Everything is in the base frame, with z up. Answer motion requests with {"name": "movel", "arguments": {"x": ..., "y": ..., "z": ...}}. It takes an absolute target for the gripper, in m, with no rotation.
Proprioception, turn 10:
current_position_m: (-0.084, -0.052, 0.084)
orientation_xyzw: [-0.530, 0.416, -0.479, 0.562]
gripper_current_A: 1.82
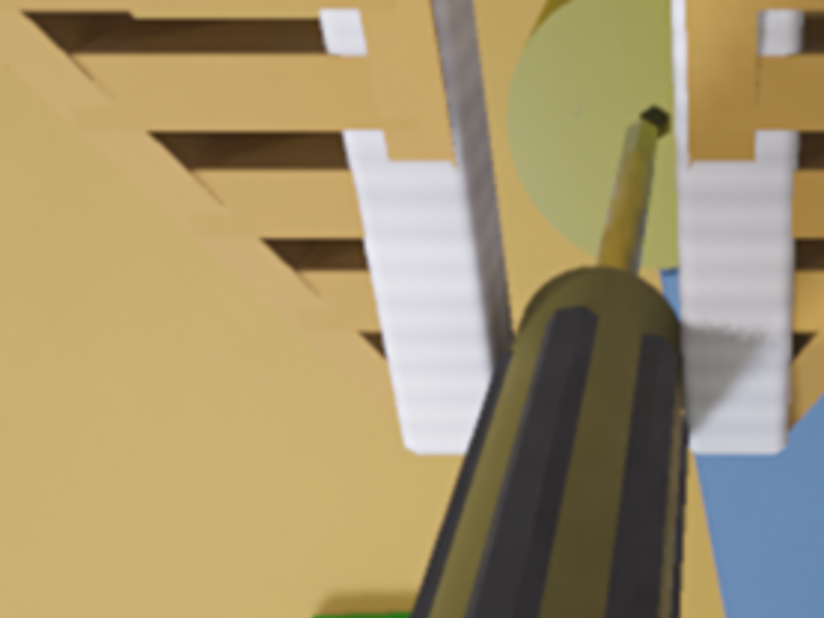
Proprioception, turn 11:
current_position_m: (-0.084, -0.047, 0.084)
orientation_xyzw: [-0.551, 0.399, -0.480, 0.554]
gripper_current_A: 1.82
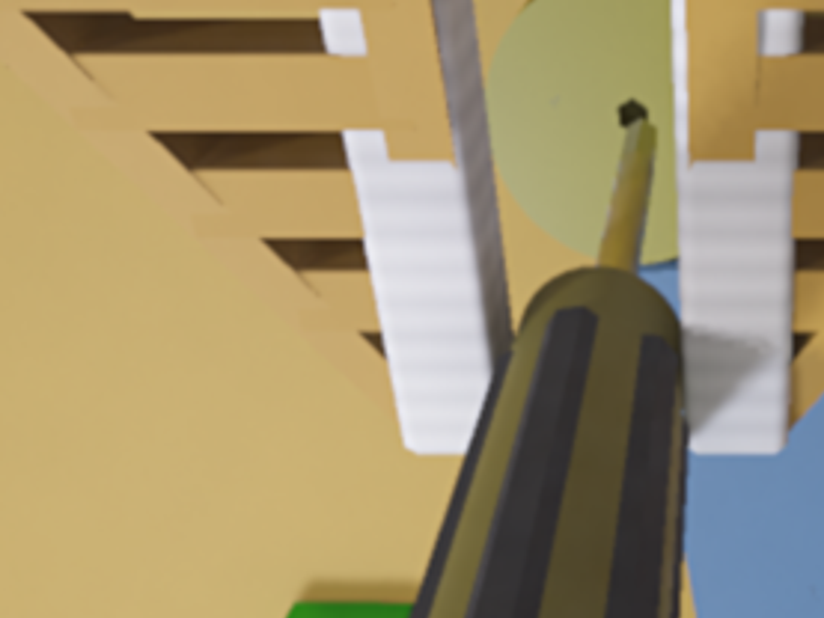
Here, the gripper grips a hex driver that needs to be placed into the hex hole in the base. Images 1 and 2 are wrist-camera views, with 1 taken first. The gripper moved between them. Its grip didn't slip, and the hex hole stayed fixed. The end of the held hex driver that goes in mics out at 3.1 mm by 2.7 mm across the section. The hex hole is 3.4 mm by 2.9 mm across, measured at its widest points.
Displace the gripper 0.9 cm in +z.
{"name": "movel", "arguments": {"x": -0.084, "y": -0.047, "z": 0.093}}
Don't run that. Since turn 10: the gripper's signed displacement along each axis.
(0.000, 0.005, 0.000)
